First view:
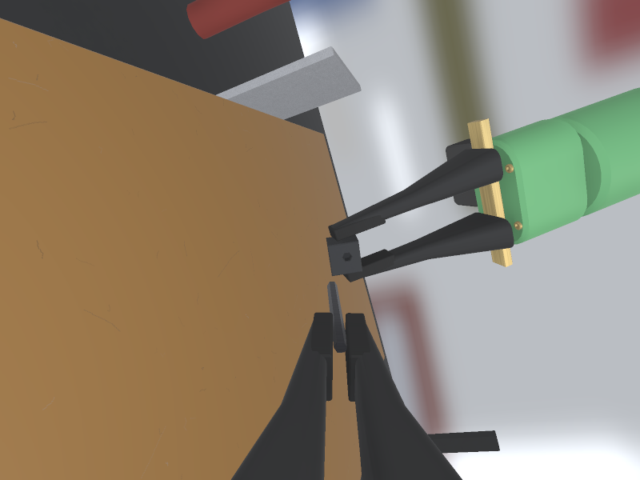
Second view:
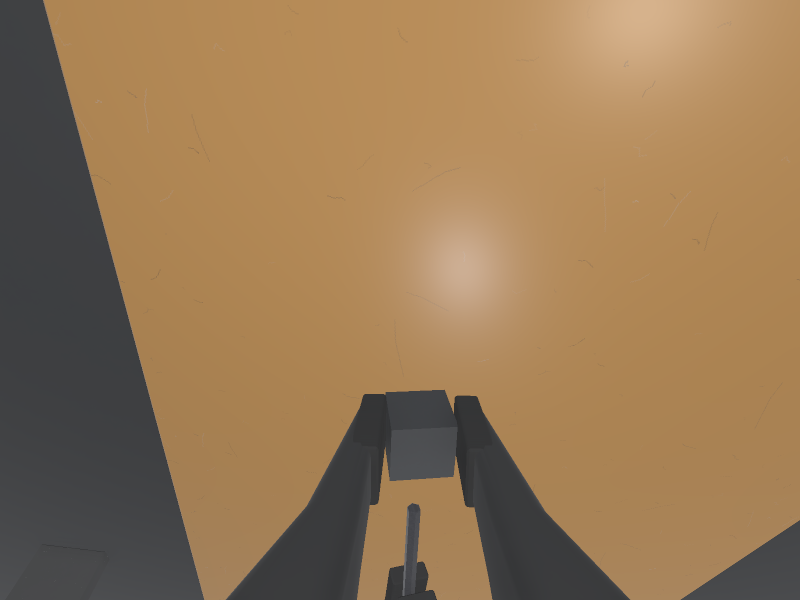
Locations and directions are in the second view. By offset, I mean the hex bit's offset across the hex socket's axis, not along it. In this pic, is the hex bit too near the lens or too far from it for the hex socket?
Too far
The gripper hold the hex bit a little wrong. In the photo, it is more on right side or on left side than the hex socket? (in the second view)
Right side
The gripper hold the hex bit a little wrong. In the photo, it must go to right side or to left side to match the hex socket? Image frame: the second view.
Left side
